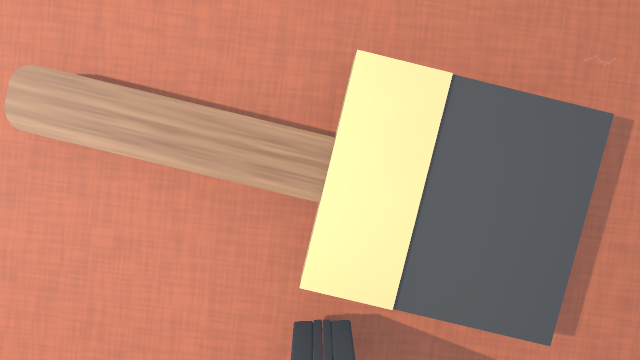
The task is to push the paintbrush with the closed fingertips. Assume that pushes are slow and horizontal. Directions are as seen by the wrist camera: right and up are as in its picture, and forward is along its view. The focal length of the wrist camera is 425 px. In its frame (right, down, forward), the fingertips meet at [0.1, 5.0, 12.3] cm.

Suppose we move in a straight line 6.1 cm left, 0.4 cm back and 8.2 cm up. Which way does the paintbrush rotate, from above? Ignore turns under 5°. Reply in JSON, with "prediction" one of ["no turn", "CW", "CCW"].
{"prediction": "CW"}
